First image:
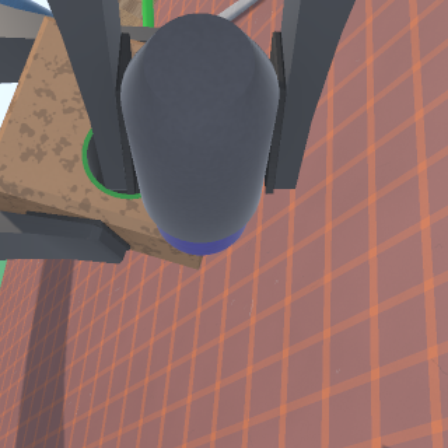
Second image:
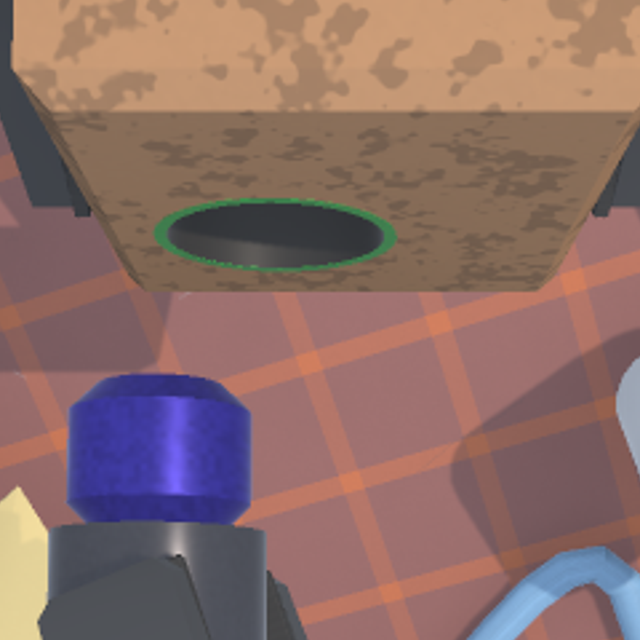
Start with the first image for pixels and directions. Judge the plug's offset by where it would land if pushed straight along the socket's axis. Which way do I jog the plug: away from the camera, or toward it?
away
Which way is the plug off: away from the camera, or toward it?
toward
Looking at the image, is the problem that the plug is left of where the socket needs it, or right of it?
It's right of it.
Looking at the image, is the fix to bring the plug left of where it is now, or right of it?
The fix is to bring it left.
